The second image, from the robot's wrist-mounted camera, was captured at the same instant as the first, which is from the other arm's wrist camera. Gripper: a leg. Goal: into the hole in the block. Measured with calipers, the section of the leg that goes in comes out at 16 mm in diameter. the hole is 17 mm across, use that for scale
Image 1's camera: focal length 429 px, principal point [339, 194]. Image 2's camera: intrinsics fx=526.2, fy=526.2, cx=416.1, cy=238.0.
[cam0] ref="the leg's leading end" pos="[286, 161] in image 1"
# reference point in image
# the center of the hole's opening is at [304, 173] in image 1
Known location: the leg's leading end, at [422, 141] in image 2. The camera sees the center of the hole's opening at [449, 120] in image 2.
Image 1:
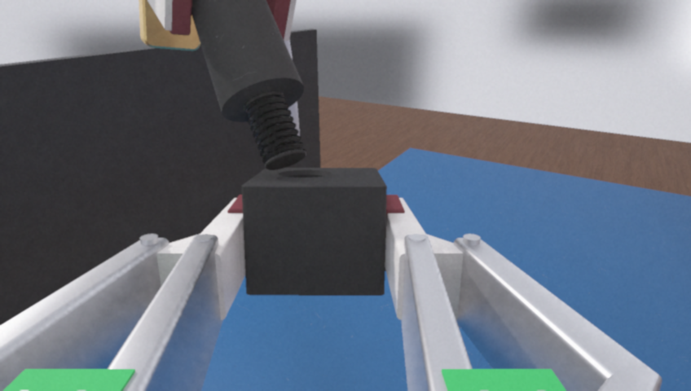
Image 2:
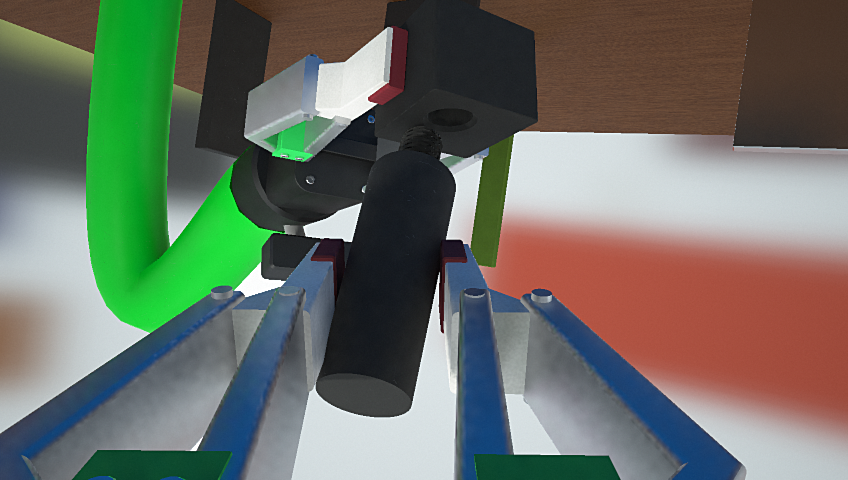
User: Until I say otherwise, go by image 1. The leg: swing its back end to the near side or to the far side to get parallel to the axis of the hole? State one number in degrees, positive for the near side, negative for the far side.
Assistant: 23

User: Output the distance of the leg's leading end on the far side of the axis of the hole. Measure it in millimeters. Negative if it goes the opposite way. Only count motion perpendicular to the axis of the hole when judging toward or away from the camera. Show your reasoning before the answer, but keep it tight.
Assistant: Image 1: tip at [286, 161], hole at [304, 173]
Image 2: tip at [422, 141], hole at [449, 120]
Let g be the gap along the axis, d the offset away from image 1's camera, and s the offset to the right in image 1
s ≈ -6.7 mm
In image 1 it looks 4.3 mm out along the axis: 0.99 g + 0.14 d = 4.3
In image 2 it looks 7.6 mm out along the axis: 0.91 g - 0.37 d + 0.2 s = 7.6
Solving: g = 5.8 mm, d = -10.0 mm
Final answer: -10.0

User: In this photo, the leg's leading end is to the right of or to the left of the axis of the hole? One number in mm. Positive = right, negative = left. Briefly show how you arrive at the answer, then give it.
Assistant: Tip at [286, 161], hole at [304, 173]
Gap along the axis ≈ 5.7 mm
Pushed straight in, it lands at [286, 177]
Its miss has a component of 18.3 px left
Scale that way ≈ 2.74 px/mm
Offset = 18.3 / 2.74 = 6.7 mm
Final answer: -6.7

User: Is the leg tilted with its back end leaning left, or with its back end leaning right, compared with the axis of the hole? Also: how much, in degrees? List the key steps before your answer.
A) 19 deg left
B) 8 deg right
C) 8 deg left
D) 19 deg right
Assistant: Tip at [286, 161]
50 mm back along its center line: [240, 39]
If it were straight, that would be at [282, 10]
The difference has a component of 46.8 px left
At about 2.89 px/mm, that's 46.8 / 2.89 = 16.2 mm
Its back end leans asin(16.2 / 50) = 19° that way, so its tip points right
Final answer: A
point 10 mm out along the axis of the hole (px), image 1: [304, 147]
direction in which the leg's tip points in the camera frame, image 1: [0.36, 0.92, -0.16]
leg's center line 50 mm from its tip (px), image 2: [399, 240]
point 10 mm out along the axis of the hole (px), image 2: [450, 146]
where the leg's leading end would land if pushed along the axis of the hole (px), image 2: [422, 127]

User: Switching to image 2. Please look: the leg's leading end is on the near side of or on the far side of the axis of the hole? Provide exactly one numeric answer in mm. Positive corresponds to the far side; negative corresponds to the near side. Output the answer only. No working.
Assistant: 5.9

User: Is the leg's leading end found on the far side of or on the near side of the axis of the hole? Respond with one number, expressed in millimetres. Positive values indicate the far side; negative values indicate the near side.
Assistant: 5.9

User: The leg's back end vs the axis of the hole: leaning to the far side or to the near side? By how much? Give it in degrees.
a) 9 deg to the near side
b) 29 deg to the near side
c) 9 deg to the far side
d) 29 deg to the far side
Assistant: b

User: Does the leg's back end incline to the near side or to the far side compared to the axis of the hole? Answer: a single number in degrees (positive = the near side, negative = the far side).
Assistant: 29
